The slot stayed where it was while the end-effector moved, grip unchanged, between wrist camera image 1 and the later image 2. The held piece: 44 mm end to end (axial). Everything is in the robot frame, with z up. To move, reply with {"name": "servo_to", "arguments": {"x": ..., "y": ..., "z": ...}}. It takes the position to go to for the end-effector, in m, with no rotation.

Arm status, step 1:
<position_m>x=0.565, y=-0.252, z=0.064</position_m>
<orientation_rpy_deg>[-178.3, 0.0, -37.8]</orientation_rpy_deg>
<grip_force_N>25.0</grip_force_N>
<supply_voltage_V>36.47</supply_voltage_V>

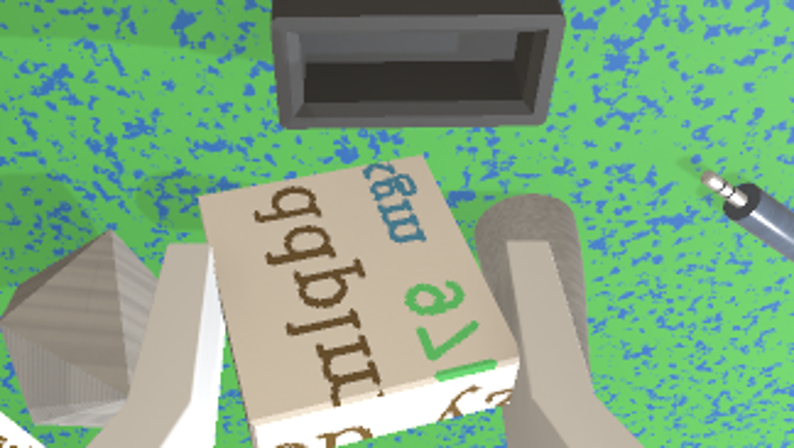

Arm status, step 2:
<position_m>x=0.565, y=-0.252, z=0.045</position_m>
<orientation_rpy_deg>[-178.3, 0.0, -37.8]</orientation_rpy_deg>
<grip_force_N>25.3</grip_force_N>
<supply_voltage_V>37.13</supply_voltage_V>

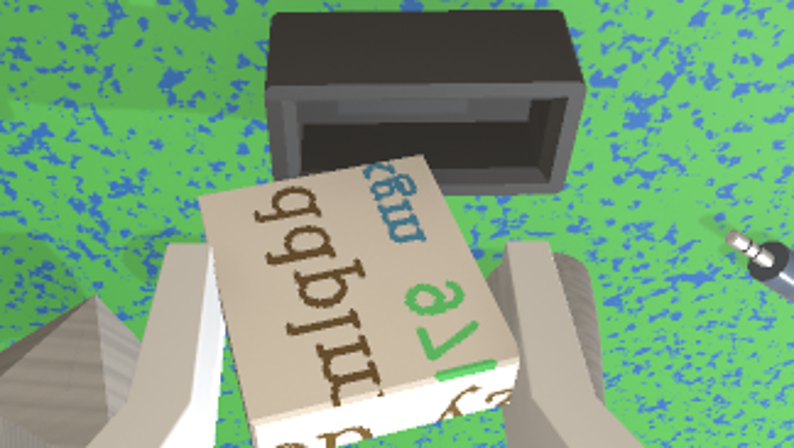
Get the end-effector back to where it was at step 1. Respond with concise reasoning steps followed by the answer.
Now at x=0.565, y=-0.252, z=0.045
Move by x=0.000, y=0.000, z=0.019
x: 0.565 + 0.000 = 0.565
y: -0.252 + 0.000 = -0.252
z: 0.045 + 0.019 = 0.064
Answer: {"name": "servo_to", "arguments": {"x": 0.565, "y": -0.252, "z": 0.064}}
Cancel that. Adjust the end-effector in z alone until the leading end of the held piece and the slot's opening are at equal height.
{"name": "servo_to", "arguments": {"x": 0.565, "y": -0.252, "z": 0.040}}
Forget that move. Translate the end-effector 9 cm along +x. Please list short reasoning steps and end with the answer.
Now at x=0.565, y=-0.252, z=0.045
Move by x=0.090, y=0.000, z=0.000
x: 0.565 + 0.090 = 0.655
y: -0.252 + 0.000 = -0.252
z: 0.045 + 0.000 = 0.045
Answer: {"name": "servo_to", "arguments": {"x": 0.655, "y": -0.252, "z": 0.045}}
